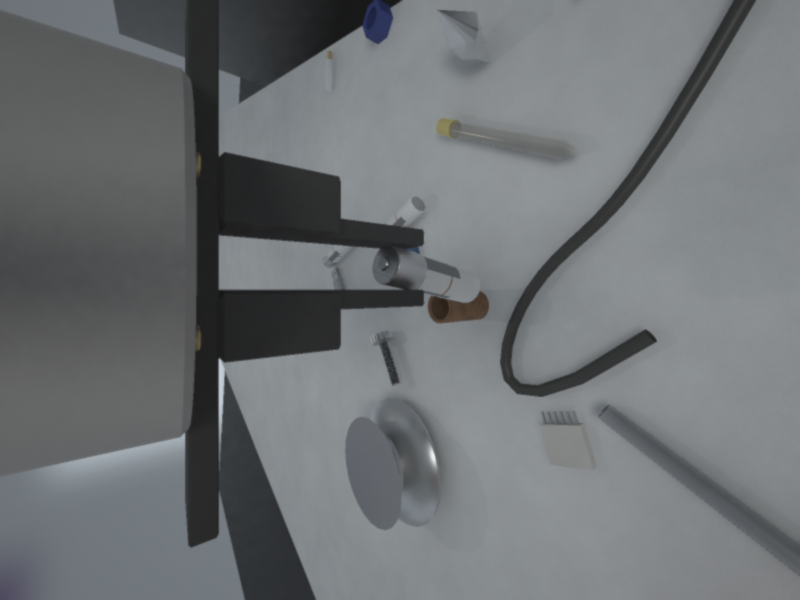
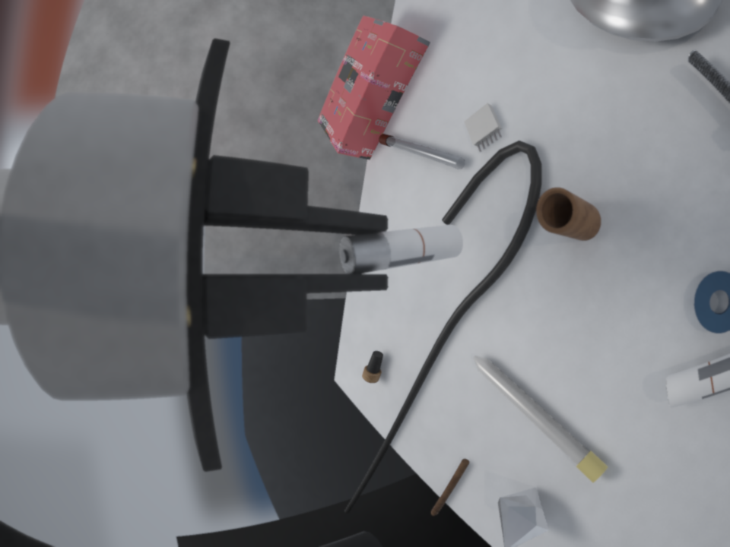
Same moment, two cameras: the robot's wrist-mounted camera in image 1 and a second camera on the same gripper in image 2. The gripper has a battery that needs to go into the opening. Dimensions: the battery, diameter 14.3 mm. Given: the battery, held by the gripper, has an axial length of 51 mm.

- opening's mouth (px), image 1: (438, 307)
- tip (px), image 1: (466, 287)
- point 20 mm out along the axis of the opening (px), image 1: (412, 308)
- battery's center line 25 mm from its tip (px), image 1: (431, 277)
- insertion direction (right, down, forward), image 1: [0.78, -0.01, 0.62]
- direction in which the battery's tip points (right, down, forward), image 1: [0.70, 0.16, 0.70]
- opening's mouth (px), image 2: (556, 210)
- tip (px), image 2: (452, 241)
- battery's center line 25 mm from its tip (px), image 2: (405, 247)
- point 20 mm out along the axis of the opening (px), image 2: (533, 201)
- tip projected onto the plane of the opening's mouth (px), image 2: (482, 244)
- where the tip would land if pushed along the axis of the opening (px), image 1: (495, 287)
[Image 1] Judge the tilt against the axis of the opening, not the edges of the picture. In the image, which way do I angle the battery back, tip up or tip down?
Tip up
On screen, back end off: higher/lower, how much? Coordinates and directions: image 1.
Higher, 9°
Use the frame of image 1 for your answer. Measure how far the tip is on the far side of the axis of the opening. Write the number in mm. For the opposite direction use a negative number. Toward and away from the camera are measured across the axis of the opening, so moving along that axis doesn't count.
-40.7
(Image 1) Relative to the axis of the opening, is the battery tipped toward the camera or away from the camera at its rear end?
toward
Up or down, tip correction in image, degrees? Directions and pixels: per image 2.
Down 11°
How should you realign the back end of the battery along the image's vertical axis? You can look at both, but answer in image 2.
Tilt it up
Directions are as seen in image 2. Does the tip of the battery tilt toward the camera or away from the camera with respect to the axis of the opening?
toward
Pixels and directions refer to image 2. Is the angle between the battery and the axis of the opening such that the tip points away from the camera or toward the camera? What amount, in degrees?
toward, 4 degrees
